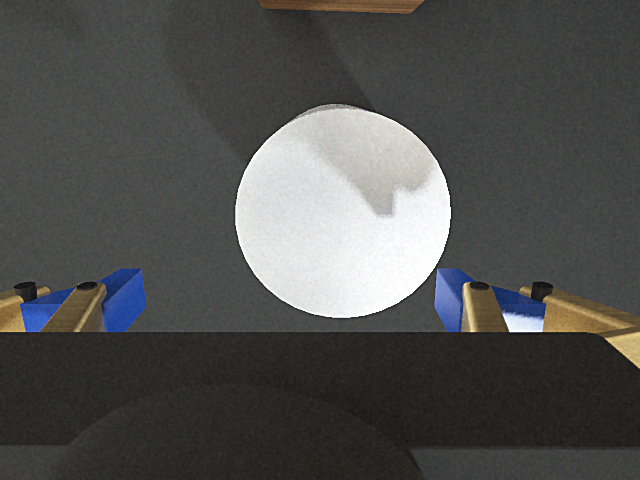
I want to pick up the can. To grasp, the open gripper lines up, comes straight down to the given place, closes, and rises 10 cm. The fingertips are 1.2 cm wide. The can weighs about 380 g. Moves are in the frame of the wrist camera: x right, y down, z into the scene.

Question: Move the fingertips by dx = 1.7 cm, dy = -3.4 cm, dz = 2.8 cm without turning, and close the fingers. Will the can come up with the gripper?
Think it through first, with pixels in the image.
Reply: Open fingertips: (224, 183) and (465, 183)
Their height above the table: 10.4 cm
Way in: clear.
The fingers overlap it by 0.6 cm from their tips.
Width at the pads: 7.2 cm
Once gripped, the pads press on it about 10° from head-on.
Weight: about 380 g
Center of mass: (338, 189), 1.2 cm horizontally from the middle of where it's gripped
The pads can hold that.
Answer: Yes

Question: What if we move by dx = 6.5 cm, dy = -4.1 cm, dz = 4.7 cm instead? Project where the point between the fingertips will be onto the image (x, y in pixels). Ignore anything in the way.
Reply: (465, 171)

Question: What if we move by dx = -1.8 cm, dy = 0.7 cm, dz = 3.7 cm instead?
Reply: (248, 296)

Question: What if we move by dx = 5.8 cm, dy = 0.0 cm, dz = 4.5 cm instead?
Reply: (446, 276)

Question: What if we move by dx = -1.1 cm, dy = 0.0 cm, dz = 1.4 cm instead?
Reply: (258, 283)
